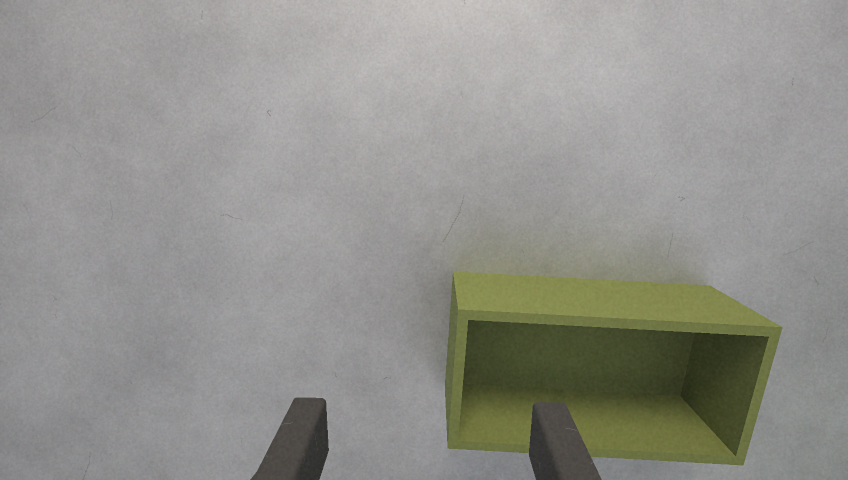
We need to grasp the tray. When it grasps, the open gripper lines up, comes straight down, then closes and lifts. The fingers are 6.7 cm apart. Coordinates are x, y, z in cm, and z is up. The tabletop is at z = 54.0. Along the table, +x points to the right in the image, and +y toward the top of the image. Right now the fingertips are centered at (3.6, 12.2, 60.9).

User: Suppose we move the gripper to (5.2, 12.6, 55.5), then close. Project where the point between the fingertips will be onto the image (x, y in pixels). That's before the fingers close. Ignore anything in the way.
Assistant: (465, 340)

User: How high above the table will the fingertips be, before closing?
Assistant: 1.5 cm

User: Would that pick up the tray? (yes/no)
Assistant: yes
